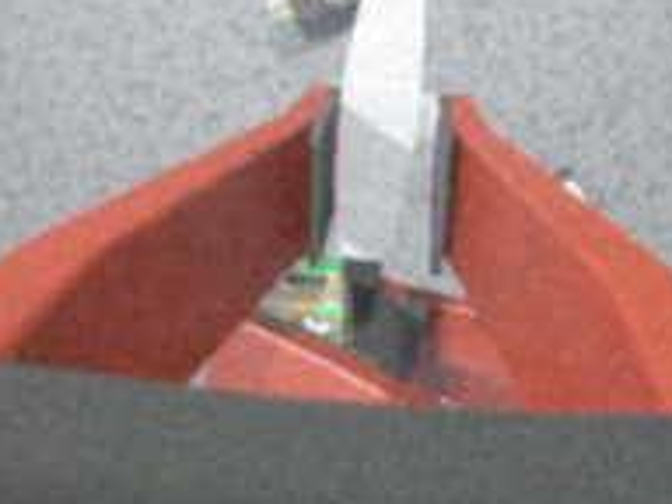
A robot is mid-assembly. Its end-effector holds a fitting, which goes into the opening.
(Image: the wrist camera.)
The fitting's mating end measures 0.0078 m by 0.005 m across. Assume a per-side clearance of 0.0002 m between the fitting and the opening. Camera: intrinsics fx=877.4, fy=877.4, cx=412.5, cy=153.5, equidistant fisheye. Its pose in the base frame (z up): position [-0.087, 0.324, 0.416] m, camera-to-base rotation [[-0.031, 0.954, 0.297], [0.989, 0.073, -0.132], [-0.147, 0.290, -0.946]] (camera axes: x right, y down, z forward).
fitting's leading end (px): (360, 278)
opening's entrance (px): (306, 279)
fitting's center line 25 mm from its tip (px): (374, 166)
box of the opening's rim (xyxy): [284, 273, 328, 285]
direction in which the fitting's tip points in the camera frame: [-0.13, 0.91, 0.40]
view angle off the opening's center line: 67 deg

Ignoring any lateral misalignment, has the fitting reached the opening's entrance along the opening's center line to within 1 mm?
yes
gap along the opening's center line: 0.7 mm
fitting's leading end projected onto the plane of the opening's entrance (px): (360, 281)

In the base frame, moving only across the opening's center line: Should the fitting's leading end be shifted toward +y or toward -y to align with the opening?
-y

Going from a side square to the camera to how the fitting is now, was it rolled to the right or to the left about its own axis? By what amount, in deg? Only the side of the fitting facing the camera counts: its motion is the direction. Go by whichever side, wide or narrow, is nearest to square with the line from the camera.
Can't tell exactly from this view: probably between 26 deg left and 17 deg right. A closer look or another angle would help.

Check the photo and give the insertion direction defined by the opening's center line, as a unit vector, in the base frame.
[1.00, 0.00, 0.04]

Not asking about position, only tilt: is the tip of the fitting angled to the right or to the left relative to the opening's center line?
left

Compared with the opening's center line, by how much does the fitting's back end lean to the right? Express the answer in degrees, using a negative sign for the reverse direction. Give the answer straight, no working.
5

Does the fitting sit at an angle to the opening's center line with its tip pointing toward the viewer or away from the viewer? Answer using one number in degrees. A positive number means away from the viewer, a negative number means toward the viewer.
9

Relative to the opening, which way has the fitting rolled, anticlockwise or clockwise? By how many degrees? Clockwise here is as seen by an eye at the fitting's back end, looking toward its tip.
Hard to tell from this view: probably between 31 deg clockwise and 11 deg anticlockwise. A closer look or another angle would help.

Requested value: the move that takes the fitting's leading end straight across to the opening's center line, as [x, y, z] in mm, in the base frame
[-0.1, -10.8, 1.5]

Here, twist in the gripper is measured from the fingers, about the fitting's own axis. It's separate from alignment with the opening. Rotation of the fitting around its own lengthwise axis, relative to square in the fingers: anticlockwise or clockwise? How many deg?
Can't tell exactly from this view: somewhere between 33 deg clockwise and 9 deg anticlockwise. I'd look again from closer, or from another side.
